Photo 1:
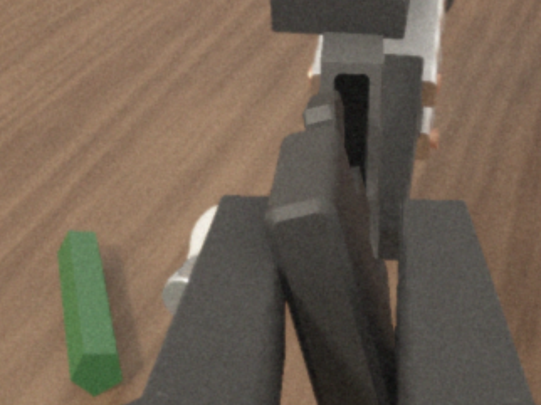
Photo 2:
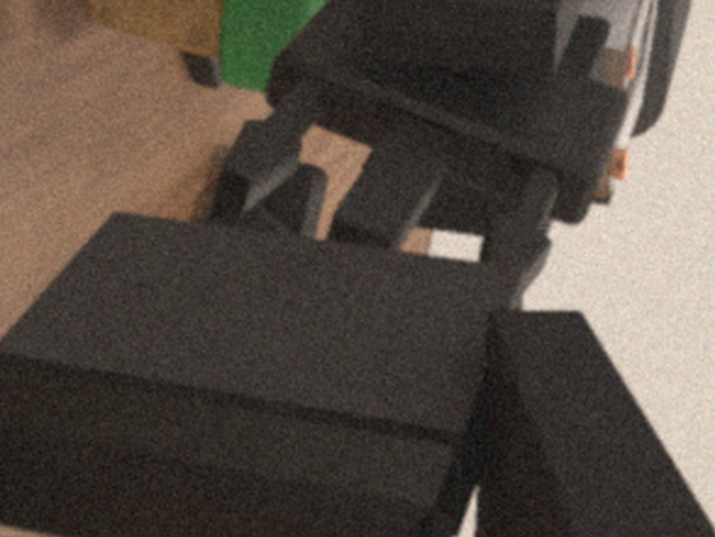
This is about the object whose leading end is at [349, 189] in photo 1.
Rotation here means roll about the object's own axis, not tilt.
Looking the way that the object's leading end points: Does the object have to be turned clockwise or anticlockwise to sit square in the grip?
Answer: clockwise
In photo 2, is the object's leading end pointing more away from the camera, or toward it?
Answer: toward
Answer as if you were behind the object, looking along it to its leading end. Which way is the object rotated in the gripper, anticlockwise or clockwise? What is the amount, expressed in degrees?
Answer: anticlockwise, 16°
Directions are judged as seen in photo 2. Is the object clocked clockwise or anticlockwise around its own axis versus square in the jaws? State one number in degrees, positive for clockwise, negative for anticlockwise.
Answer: +16
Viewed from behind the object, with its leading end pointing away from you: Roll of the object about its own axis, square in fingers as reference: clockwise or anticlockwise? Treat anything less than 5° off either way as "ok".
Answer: anticlockwise
